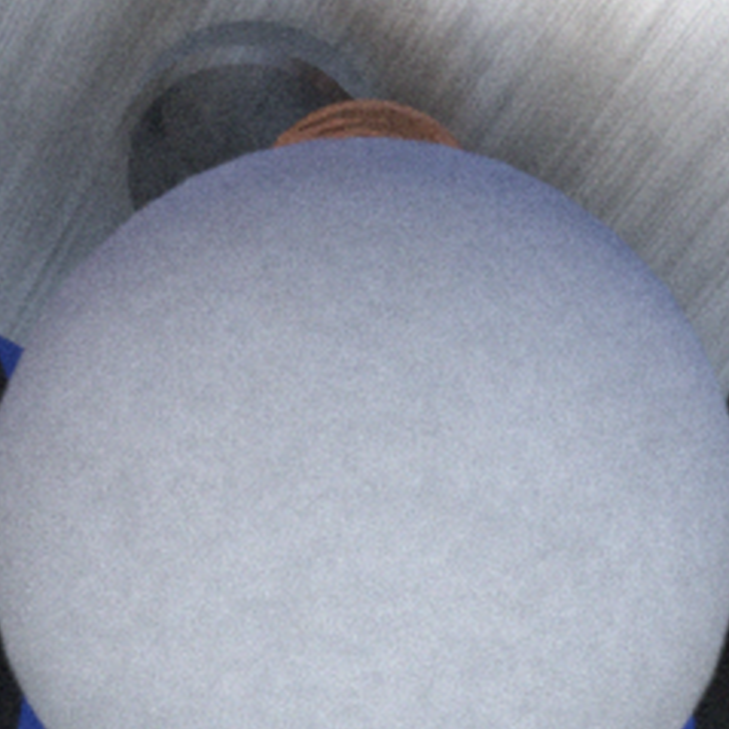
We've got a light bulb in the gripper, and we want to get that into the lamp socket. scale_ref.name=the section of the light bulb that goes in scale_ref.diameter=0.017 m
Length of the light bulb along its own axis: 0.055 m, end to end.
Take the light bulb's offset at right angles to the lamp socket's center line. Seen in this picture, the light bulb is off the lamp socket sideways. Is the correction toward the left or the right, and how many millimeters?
Toward the left, 9 mm
